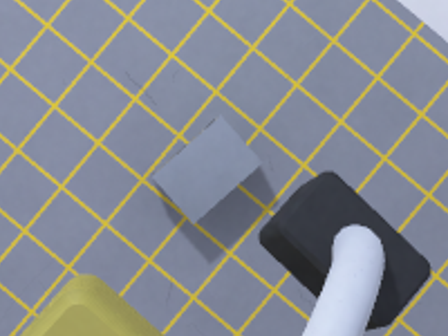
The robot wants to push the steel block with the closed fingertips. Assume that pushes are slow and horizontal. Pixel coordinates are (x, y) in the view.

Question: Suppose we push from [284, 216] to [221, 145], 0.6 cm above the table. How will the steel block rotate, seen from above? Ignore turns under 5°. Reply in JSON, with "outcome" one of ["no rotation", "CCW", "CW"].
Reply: {"outcome": "CCW"}
